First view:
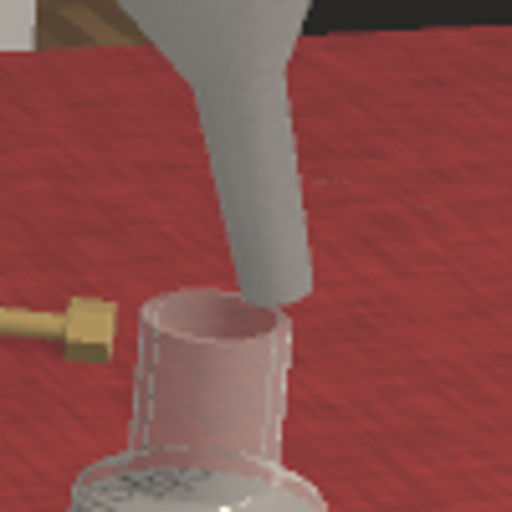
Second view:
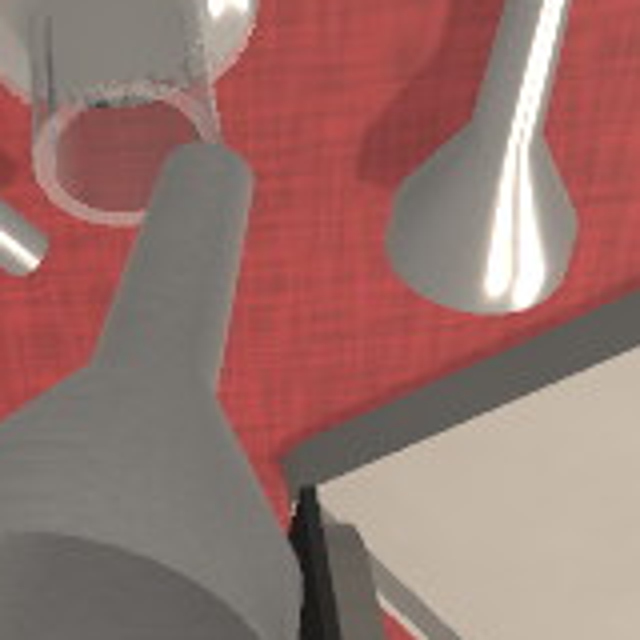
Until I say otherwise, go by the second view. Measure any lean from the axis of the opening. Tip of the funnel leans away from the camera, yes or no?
Yes

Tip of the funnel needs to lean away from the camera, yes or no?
No

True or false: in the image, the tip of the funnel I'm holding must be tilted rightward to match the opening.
False

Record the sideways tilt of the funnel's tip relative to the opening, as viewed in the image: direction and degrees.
Right, 15.2°

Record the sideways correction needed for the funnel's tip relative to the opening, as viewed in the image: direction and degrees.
Left, 15.2°

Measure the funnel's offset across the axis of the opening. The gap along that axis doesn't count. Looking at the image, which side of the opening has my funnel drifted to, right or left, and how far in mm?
Right, 8.5 mm

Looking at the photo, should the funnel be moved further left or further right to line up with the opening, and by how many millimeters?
Further left, 8.5 mm

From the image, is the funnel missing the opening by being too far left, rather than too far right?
No
